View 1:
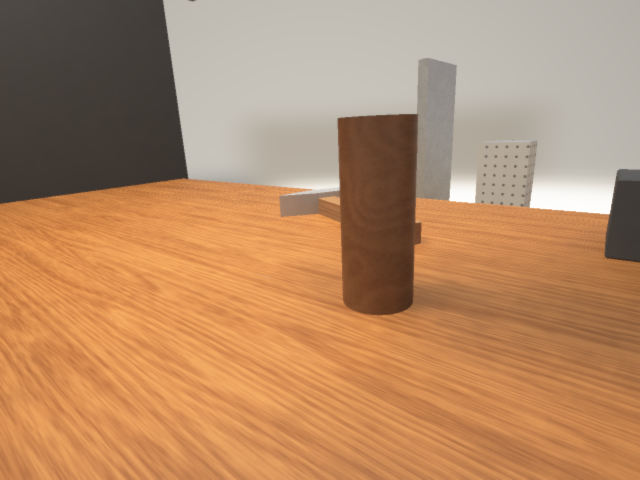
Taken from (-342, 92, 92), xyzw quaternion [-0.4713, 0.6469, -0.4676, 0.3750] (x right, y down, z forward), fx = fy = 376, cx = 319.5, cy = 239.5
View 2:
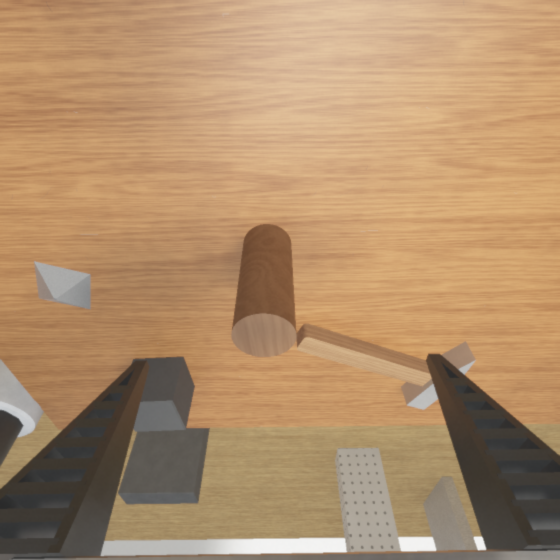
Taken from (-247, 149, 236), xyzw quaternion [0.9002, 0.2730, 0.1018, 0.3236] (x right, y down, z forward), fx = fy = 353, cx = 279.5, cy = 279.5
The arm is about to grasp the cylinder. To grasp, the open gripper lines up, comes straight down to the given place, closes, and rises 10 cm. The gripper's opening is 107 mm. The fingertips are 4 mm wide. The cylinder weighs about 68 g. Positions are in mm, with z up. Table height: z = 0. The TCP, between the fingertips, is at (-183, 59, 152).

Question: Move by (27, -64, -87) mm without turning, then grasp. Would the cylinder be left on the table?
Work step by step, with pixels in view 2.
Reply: Open fingertips: (187, 321) and (340, 317)
Their height above the table: 65 mm
Way in: clear.
The fingers overlap it by 32 mm from their tips.
They meet a corner or a slope.
That's too steep for friction to hold.
Answer: Yes.

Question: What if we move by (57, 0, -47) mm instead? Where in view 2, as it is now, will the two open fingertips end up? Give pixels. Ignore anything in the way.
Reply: (272, 328) and (470, 324)

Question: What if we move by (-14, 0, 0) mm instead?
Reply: (112, 350) and (401, 343)

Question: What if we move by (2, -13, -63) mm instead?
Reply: (176, 281) and (372, 276)

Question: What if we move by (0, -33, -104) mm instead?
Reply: (174, 259) and (336, 255)

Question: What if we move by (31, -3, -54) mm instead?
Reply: (229, 303) and (428, 298)

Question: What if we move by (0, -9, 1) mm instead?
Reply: (139, 376) and (408, 370)

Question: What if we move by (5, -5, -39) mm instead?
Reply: (175, 306) and (398, 301)

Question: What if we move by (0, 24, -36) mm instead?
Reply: (192, 265) and (443, 258)
